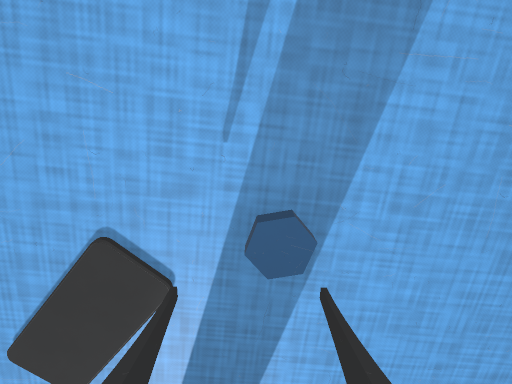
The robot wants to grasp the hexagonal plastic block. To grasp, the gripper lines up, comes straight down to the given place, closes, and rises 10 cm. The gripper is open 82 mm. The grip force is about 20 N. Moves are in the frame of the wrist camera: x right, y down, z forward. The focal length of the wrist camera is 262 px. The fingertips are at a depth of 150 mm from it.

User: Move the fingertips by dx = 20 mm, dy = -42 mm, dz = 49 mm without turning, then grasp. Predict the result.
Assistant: A finger catches its edge, and pushes it aside.

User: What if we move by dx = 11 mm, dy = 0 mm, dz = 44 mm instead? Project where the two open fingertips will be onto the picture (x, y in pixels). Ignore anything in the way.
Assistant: [210, 269] and [320, 269]

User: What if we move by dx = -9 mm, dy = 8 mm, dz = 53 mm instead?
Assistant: [186, 275] and [291, 276]

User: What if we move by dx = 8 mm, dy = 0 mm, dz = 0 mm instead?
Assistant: [190, 291] and [333, 292]
